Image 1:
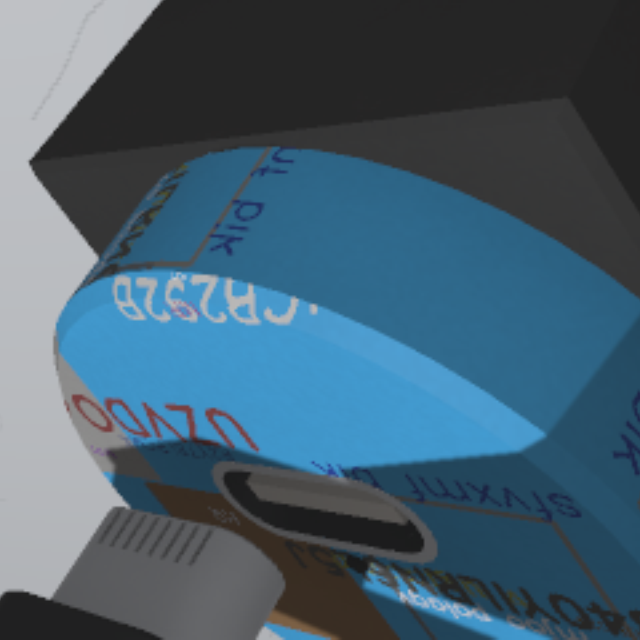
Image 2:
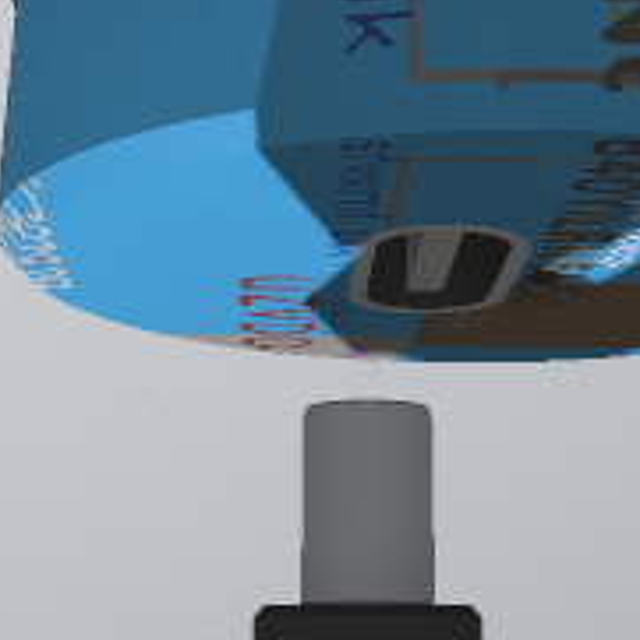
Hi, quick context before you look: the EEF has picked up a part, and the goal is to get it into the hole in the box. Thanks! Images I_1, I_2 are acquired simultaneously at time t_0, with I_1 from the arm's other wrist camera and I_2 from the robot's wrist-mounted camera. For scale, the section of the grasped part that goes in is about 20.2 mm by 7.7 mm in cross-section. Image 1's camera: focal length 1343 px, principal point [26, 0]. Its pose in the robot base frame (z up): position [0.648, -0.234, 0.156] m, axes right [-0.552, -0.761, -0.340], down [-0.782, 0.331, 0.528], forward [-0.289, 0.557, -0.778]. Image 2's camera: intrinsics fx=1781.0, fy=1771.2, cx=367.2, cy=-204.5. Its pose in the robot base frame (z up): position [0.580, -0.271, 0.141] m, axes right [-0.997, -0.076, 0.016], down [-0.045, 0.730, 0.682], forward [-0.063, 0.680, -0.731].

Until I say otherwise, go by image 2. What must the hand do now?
Swing the part's rear end 2.1° toward the camera, pivoting on its tip. Turn it 2.9° clockwise, as seen from its rear end. Move the part 4.3 mm right and 6.5 mm toward the camera. Then push it straight in.
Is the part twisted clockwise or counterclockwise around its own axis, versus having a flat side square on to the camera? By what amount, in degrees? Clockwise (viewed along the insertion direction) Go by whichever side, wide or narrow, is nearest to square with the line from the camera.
0.0°
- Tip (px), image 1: [193, 544]
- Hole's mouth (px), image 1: [317, 510]
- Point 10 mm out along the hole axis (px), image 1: [263, 611]
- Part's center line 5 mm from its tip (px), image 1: [163, 594]
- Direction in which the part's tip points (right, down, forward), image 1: [0.58, -0.62, 0.53]
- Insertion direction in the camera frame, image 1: [0.56, -0.61, 0.56]
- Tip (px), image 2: [367, 420]
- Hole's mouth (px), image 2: [434, 272]
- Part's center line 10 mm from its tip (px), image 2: [367, 593]
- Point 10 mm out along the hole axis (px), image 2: [437, 441]
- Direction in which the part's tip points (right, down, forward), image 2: [0.00, -0.90, 0.44]
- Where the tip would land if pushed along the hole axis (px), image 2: [367, 296]
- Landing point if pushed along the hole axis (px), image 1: [237, 471]
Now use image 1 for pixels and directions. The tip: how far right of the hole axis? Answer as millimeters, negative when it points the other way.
-7.4
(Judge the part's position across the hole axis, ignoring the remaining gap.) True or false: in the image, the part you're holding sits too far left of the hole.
True
